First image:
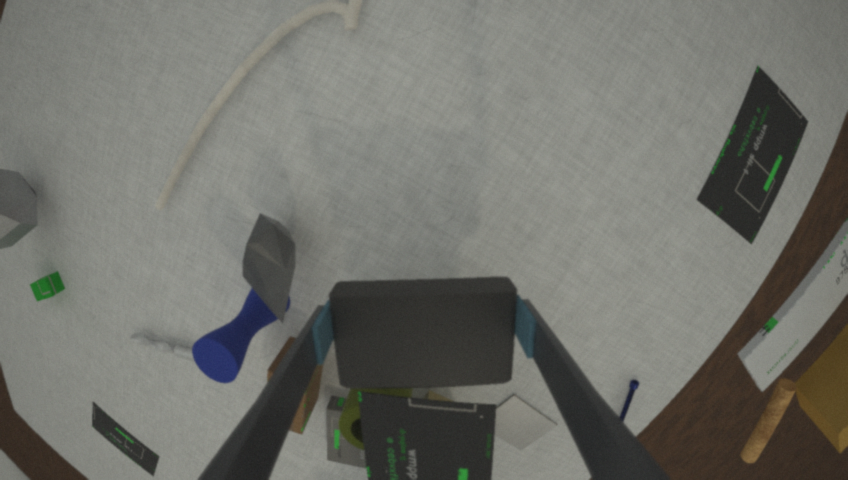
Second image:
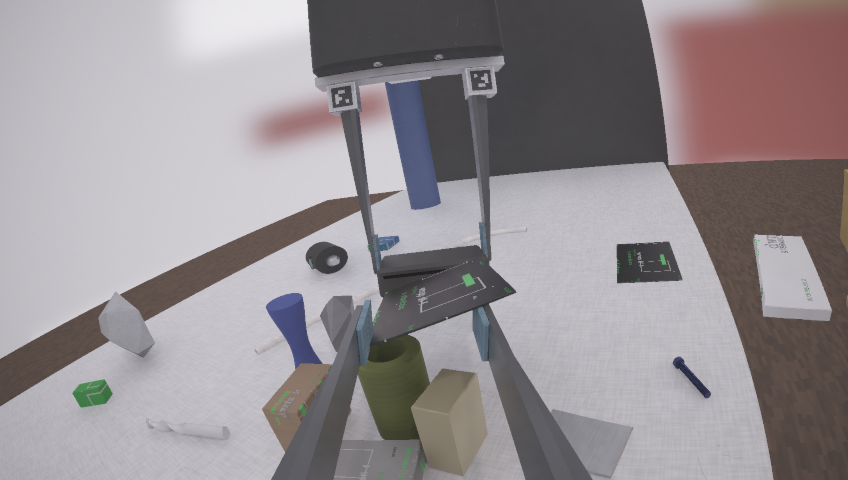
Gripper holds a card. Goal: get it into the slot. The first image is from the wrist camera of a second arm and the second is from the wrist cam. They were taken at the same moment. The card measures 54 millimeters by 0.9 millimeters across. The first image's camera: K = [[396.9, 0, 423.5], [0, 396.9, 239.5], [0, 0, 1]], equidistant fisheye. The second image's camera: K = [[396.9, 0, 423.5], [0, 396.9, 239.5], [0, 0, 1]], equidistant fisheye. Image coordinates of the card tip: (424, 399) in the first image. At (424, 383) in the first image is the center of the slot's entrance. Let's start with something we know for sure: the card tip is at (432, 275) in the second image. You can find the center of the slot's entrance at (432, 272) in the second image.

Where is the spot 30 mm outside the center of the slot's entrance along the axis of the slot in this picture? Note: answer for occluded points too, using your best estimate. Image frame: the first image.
(426, 443)

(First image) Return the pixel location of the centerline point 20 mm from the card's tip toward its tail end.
(425, 441)

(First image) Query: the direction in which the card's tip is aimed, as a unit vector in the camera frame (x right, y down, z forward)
[-0.03, -0.99, -0.12]

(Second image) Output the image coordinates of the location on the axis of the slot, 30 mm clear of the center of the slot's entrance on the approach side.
(434, 287)

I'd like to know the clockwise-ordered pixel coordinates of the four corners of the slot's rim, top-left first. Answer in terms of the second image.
(383, 276), (480, 264), (481, 267), (384, 279)

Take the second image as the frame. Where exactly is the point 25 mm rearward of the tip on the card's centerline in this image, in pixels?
(433, 284)

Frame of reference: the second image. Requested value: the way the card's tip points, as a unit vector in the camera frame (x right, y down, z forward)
[0.00, -0.09, 1.00]

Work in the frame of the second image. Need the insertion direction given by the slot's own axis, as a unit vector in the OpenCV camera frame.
[-0.01, -0.17, 0.99]

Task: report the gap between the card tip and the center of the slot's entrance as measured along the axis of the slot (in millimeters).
7.0

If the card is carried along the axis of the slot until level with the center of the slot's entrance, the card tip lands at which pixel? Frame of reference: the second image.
(432, 272)

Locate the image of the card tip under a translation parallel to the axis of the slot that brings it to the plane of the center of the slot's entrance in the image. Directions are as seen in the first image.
(424, 384)

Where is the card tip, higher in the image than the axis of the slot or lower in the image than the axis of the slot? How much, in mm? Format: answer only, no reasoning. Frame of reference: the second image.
0.0 mm

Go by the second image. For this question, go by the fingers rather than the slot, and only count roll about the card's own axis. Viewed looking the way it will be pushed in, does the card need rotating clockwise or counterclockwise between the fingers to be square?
clockwise

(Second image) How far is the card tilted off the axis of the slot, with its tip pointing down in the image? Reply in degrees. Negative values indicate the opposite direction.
5

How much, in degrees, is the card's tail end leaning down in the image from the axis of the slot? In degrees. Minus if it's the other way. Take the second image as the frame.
-5

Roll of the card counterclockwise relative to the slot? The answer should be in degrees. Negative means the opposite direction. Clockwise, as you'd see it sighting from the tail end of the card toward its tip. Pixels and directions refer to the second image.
14

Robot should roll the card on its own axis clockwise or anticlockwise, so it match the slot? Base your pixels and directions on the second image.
clockwise
